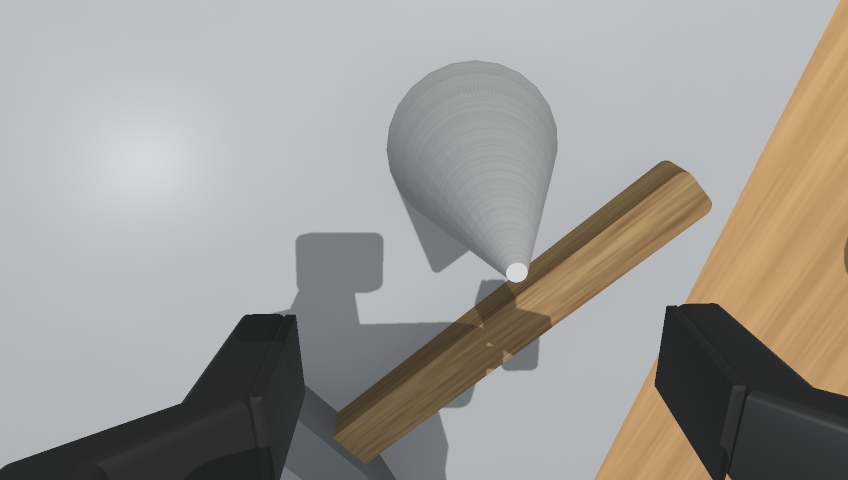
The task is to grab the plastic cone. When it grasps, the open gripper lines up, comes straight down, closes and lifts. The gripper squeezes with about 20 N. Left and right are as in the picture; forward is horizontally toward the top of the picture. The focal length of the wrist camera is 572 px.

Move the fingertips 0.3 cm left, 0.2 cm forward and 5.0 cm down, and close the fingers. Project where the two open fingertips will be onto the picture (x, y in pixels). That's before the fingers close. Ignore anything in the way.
(325, 244) and (579, 238)

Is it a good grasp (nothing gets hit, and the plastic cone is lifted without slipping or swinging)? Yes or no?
Yes

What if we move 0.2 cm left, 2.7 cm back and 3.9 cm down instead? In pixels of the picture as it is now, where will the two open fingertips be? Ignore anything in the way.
(327, 356) and (580, 350)

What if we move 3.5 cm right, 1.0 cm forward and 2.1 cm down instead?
(473, 262) and (788, 255)

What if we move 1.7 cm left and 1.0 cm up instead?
(198, 386) and (588, 377)

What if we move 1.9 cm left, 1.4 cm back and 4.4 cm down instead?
(265, 308) and (519, 302)

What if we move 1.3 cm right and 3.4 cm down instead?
(379, 278) and (659, 271)

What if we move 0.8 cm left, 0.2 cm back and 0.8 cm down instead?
(271, 338) and (604, 330)
